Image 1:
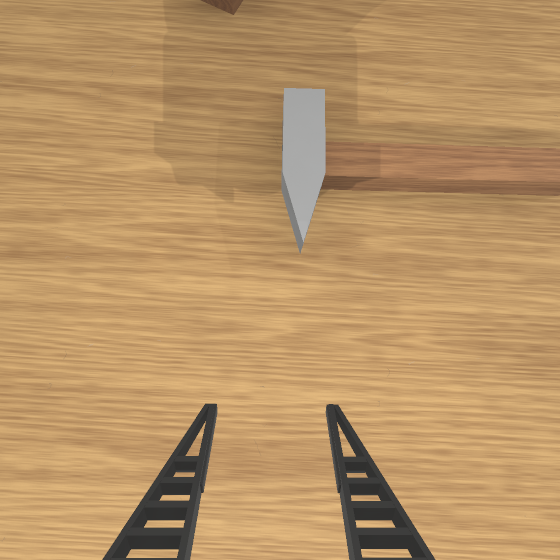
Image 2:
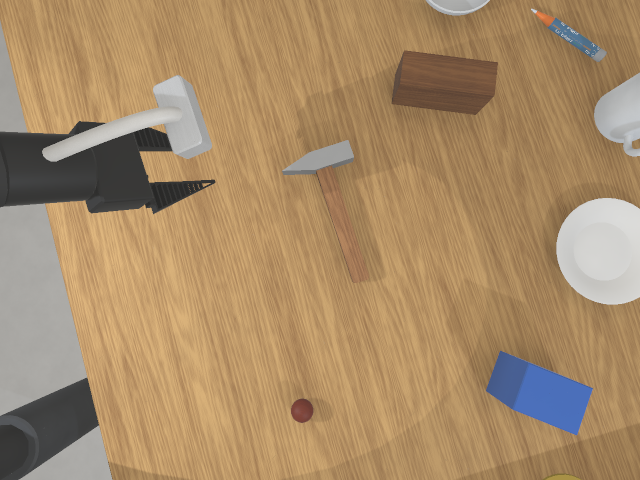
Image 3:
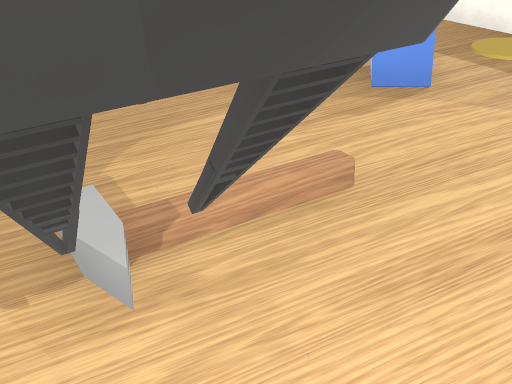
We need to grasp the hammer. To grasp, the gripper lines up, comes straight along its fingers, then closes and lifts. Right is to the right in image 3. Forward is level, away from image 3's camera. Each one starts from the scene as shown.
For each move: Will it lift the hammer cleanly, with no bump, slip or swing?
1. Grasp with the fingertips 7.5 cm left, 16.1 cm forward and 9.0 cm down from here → Yes.
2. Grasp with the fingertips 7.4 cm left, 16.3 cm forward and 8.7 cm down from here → Yes.
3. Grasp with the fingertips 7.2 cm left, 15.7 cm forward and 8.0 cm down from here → Yes.
